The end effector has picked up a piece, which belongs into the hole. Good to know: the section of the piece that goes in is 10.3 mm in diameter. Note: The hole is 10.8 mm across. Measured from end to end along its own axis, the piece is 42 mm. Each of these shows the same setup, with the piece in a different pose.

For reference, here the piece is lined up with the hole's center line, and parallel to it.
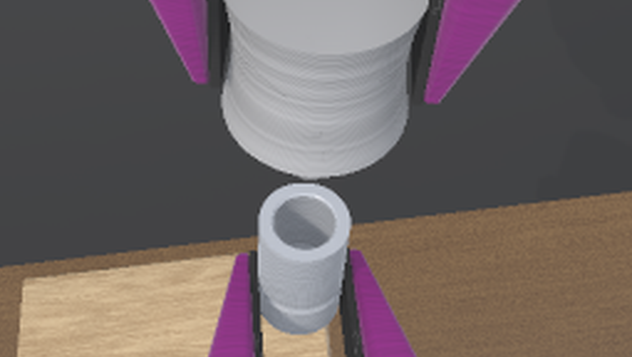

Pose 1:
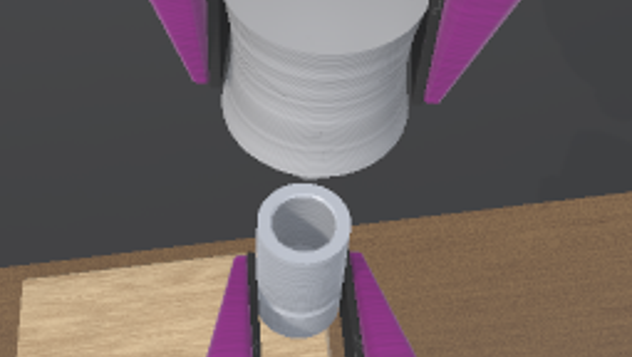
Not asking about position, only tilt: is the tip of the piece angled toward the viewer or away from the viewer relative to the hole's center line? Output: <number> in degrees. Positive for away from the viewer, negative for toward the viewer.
0
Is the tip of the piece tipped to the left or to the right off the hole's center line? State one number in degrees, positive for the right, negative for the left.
0
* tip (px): (309, 163)
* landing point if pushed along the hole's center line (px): (305, 210)

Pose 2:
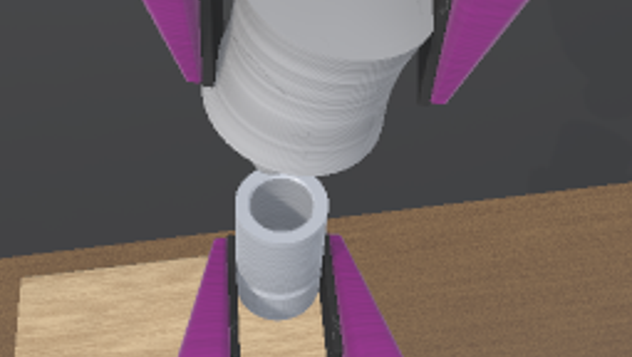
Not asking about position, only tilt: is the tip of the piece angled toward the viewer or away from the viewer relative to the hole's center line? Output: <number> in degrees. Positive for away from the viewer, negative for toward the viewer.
1
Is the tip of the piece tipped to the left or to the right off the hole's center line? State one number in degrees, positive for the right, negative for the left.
-11
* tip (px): (270, 158)
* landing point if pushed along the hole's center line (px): (268, 203)
